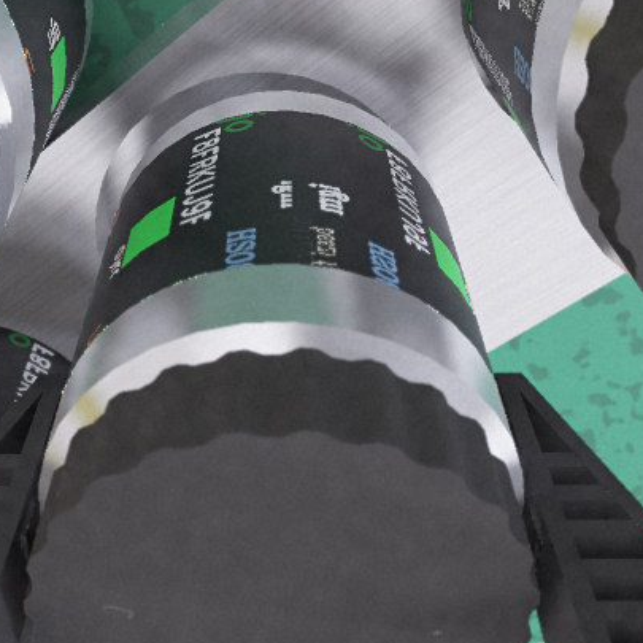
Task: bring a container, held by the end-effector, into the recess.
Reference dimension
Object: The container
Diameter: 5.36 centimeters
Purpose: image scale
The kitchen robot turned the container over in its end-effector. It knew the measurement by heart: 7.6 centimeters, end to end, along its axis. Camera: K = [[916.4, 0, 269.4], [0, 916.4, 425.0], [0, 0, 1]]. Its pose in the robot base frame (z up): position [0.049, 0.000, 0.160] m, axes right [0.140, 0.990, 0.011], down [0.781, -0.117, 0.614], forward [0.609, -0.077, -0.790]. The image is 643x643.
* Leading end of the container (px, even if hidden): (280, 250)
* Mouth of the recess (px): (262, 242)
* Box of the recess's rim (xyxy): [96, 72, 427, 378]
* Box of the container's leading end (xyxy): [129, 99, 431, 371]
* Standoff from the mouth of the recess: 4.6 mm
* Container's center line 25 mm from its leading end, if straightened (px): (283, 331)
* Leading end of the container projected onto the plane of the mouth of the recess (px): (279, 237)

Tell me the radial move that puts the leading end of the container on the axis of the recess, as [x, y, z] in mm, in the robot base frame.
[0.4, -3.0, 0.0]

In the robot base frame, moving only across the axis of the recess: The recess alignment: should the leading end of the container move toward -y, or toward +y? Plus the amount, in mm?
3.0 mm -y

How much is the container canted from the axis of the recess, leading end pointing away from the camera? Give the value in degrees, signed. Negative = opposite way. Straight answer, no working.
-2

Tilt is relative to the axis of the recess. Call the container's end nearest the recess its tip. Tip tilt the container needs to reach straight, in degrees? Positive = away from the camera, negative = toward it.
+2°

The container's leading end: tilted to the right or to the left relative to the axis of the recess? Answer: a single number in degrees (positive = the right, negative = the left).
+1

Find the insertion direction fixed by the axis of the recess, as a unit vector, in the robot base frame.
[0.00, 0.00, -1.00]

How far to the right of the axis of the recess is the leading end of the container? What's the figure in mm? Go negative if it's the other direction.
+2.9

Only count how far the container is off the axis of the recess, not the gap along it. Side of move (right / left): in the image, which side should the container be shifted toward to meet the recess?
Left
